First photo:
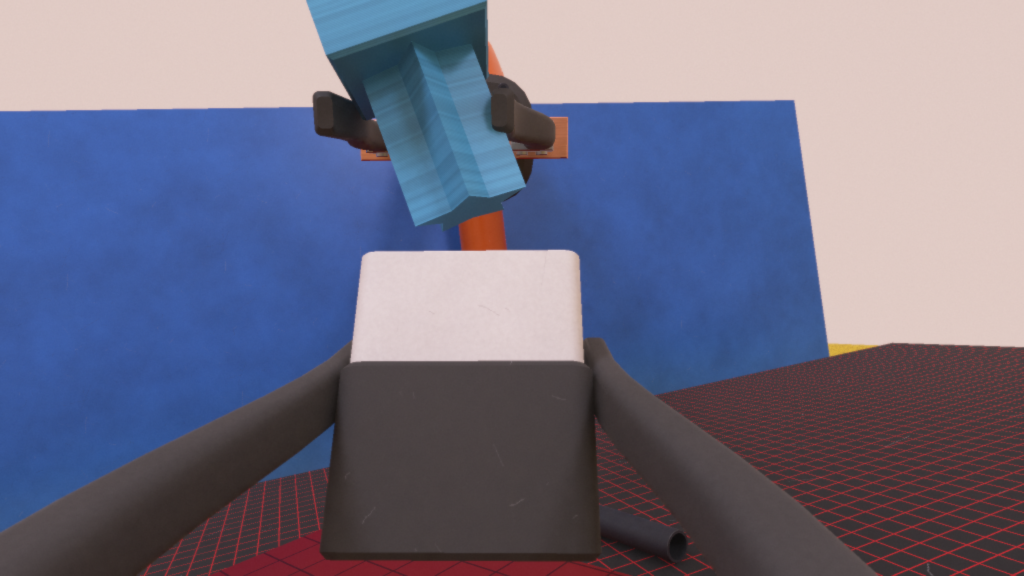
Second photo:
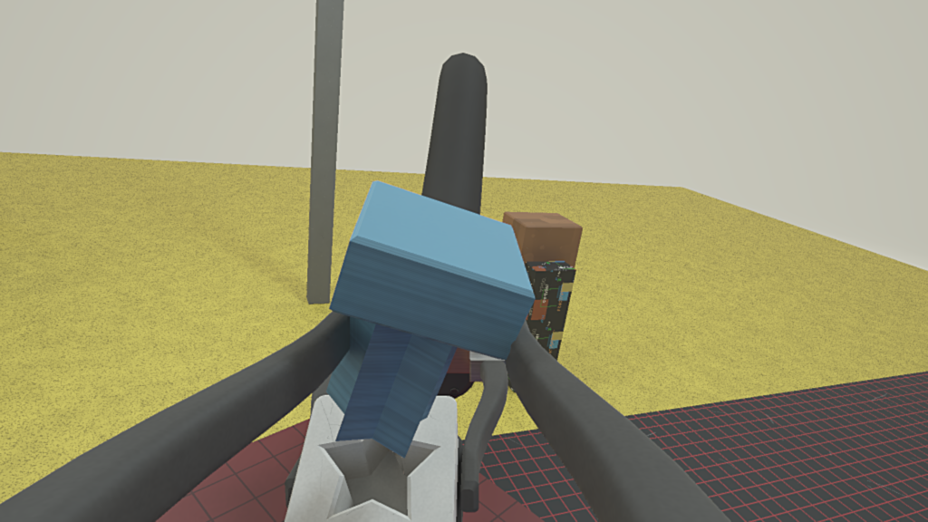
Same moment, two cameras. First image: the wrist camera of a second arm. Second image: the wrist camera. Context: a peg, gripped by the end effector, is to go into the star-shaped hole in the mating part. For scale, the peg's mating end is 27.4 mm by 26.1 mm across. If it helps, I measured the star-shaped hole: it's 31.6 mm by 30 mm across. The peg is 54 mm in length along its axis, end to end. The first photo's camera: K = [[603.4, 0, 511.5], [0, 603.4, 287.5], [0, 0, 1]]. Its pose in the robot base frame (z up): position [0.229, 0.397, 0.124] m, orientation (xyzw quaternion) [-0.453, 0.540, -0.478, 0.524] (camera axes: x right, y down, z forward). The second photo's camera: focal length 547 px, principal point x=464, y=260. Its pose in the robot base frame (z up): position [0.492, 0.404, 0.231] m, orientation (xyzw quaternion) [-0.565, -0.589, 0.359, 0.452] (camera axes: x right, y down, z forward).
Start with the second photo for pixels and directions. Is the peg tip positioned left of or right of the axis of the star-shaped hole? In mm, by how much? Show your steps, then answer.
Tip at x=375, y=416, star-shaped hole at x=376, y=464
Gap along the axis ≈ 20.8 mm
Pushed straight in, it lands at x=384, y=456
Its miss has a component of 9.3 px right
Scale that way ≈ 3.7 px/mm
Offset = 9.3 / 3.7 = 2.5 mm
So: right, 2.5 mm
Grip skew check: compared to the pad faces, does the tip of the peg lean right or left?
left
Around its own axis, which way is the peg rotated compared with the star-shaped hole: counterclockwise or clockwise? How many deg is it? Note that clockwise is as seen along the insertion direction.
0 deg
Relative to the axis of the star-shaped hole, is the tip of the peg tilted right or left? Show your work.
Tip at x=375, y=416
50 mm back along its center line: x=440, y=245
If it were straight, that would be at x=345, y=274
The difference has a component of 103.7 px right
At about 4.87 px/mm, that's 103.7 / 4.87 = 21.3 mm
Its back end leans asin(21.3 / 50) = 25° that way, so its tip points left
So: left
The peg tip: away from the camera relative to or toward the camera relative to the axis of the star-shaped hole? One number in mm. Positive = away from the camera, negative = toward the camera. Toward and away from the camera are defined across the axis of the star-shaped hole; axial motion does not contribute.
+1.7
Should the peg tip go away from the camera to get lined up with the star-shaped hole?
no
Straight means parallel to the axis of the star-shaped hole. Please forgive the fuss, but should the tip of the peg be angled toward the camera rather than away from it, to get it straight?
No
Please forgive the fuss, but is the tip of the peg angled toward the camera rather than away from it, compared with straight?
Yes
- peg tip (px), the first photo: x=471, y=210
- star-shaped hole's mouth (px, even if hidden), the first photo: x=477, y=294
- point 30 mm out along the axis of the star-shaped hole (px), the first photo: x=481, y=183
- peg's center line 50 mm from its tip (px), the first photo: x=401, y=23
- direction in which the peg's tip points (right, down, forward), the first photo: [0.35, 0.93, -0.08]
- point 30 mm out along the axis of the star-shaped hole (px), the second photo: x=362, y=404
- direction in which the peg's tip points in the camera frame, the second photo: [-0.34, 0.86, 0.38]
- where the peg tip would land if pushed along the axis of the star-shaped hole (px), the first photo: x=469, y=290
